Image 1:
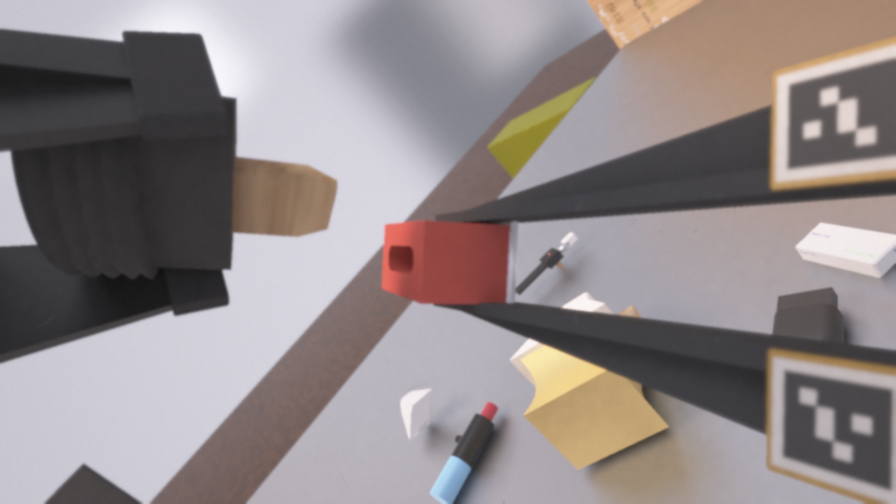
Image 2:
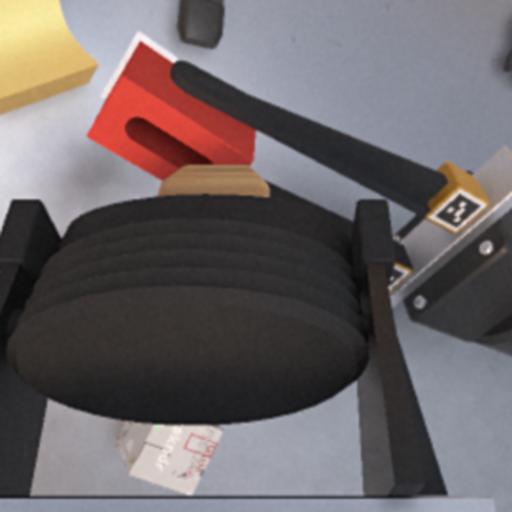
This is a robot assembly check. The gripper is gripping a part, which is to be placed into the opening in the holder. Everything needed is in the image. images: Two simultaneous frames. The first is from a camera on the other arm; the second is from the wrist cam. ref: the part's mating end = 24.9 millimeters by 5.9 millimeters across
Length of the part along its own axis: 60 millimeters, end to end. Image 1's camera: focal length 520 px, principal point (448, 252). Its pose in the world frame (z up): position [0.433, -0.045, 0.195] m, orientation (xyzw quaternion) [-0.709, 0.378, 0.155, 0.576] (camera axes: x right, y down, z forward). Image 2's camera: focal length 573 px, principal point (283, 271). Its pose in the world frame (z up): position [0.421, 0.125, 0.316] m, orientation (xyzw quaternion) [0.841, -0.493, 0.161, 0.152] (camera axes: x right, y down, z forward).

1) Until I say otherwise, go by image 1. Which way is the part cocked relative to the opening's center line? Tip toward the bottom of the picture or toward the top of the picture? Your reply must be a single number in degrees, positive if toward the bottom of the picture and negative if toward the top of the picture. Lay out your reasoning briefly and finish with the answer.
Tip at (331, 205)
50 mm back along its center line: (105, 185)
If it were straight, that would be at (105, 190)
The difference has a component of 5.1 px toward the top of the picture
At about 4.48 px/mm, that's 5.1 / 4.48 = 1.1 mm
Its back end leans asin(1.1 / 50) = 1° that way, so its tip points toward the bottom of the picture
Final answer: 1

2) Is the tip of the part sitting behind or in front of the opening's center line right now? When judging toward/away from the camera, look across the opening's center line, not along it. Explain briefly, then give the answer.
Image 1: tip at (331, 205), opening at (399, 259)
Image 2: tip at (216, 172), opening at (171, 149)
Let g be the gap along the axis, d the offset away from image 1's camera, and s the offset downward in image 1
s ≈ -13.6 mm
In image 1 it looks 18.0 mm out along the axis: 0.96 g + 0.27 d + 0.01 s = 18.0
In image 2 it looks 11.6 mm across the axis (right is positive): -0.96 d - 0.29 s = 11.6
Solving: g = 21.1 mm, d = -8.0 mm
Final answer: in front

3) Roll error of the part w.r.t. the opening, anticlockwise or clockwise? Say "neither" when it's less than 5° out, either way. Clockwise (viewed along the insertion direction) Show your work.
Across its tip, its midline runs from (331, 199) to (332, 211)
Matched to the opening, that would run from (332, 197) to (331, 213)
So it's rolled about 37° anticlockwise
Final answer: anticlockwise

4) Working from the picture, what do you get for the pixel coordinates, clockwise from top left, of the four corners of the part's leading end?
(336, 176), (337, 189), (327, 232), (326, 220)

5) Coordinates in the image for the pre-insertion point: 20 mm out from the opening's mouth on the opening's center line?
(329, 256)

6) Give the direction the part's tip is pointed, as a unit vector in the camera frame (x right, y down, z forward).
[0.93, 0.06, 0.36]

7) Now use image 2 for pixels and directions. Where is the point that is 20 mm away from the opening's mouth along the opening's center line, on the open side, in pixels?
(159, 190)

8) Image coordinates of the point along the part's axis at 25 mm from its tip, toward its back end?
(207, 236)

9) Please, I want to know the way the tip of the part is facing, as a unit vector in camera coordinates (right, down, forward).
[-0.01, -0.65, 0.76]

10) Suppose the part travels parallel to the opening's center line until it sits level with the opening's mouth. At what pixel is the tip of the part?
(223, 130)

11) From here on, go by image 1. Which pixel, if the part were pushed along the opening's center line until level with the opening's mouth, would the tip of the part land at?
(410, 210)

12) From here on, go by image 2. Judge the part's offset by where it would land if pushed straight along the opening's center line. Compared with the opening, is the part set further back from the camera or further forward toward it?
Further forward

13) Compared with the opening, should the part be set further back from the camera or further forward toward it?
Further back
